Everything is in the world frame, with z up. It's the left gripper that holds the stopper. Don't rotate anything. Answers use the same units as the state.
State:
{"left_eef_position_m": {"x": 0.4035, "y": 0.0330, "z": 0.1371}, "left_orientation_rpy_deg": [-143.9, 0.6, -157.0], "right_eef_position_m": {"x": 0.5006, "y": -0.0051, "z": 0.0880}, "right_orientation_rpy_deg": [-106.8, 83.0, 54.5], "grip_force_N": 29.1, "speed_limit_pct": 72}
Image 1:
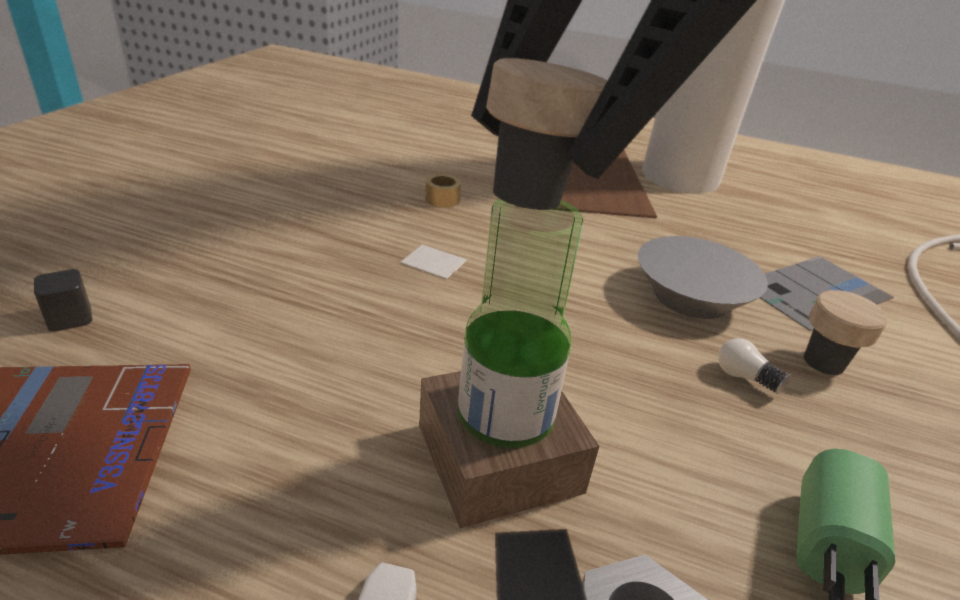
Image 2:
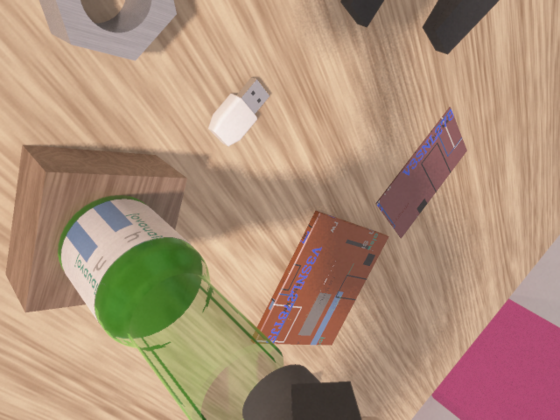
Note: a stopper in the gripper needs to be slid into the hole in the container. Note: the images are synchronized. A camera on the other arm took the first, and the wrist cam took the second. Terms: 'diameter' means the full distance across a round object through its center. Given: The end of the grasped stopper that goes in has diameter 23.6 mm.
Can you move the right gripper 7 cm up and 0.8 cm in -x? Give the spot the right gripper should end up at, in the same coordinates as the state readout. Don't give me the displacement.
{"x": 0.4926, "y": -0.0051, "z": 0.1580}

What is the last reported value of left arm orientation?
[-143.9, 0.6, -157.0]

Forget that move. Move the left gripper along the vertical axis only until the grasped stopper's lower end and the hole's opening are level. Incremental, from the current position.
{"x": 0.0000, "y": 0.0000, "z": -0.0075}
